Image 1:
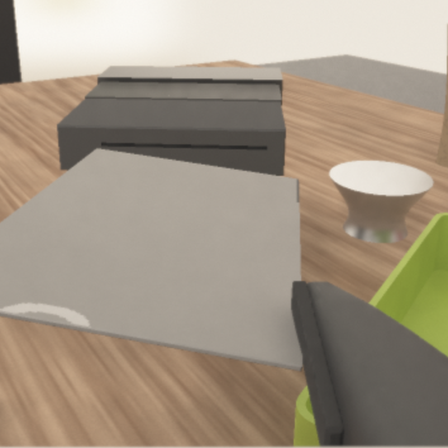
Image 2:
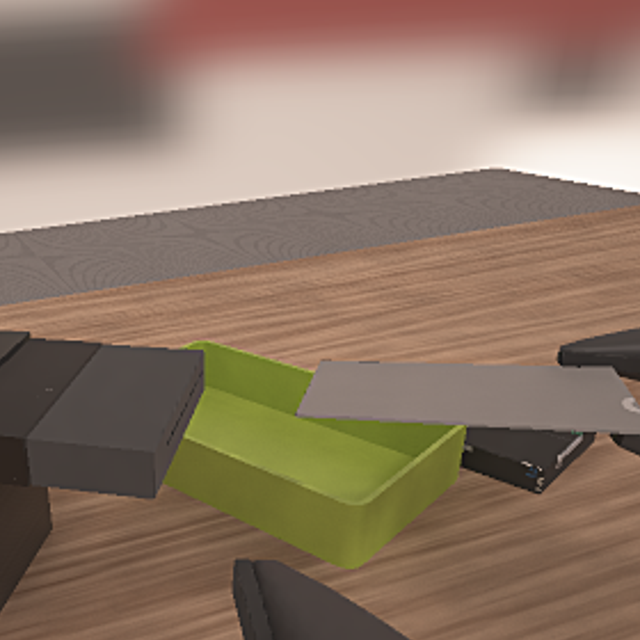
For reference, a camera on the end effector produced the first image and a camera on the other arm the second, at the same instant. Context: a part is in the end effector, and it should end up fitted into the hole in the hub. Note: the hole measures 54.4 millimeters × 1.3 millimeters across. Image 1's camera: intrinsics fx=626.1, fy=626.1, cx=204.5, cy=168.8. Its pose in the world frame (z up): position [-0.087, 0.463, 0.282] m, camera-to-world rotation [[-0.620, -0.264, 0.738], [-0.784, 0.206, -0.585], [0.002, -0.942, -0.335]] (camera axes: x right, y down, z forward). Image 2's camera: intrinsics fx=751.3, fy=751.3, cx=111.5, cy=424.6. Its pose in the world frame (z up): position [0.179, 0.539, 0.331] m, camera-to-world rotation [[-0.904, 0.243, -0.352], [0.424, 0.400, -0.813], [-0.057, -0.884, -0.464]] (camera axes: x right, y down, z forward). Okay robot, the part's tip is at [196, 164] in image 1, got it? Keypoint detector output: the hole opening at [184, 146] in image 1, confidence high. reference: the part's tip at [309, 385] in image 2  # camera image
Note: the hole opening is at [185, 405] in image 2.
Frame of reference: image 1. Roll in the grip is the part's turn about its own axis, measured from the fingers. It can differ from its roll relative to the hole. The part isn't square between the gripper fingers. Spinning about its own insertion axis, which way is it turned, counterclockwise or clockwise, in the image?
clockwise
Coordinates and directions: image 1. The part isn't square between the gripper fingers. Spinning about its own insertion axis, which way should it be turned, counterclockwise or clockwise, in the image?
counterclockwise
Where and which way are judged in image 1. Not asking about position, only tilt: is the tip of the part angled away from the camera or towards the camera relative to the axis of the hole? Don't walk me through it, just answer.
Away
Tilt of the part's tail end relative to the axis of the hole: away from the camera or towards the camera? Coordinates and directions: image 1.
Towards
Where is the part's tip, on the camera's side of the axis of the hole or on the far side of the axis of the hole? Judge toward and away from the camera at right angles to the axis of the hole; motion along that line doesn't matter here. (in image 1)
Camera's side
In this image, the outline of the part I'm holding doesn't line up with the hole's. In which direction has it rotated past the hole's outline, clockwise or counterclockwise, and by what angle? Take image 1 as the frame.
Clockwise, 6°.
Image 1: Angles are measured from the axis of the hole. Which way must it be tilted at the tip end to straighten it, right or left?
left
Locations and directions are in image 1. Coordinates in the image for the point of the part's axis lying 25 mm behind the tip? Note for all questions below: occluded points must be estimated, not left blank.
[179, 193]
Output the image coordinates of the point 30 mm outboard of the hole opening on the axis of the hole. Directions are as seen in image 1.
[173, 178]
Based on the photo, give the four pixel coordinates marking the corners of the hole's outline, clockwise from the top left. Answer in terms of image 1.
[104, 142], [264, 146], [264, 150], [104, 146]
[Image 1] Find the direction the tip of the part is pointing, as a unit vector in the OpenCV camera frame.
[0.14, -0.26, 0.95]
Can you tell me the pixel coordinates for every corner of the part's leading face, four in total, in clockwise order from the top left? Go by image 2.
[320, 361], [320, 363], [296, 415], [296, 412]
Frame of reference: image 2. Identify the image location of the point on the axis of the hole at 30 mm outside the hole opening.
[279, 413]
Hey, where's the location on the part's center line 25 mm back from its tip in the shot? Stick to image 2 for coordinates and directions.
[393, 388]
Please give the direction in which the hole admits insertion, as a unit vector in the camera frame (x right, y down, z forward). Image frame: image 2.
[-0.95, -0.09, 0.29]
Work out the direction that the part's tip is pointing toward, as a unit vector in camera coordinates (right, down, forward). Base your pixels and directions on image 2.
[-0.92, -0.06, 0.38]
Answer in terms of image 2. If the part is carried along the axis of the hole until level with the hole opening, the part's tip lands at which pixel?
[190, 377]
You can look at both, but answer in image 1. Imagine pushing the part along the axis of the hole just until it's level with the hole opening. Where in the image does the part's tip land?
[205, 125]
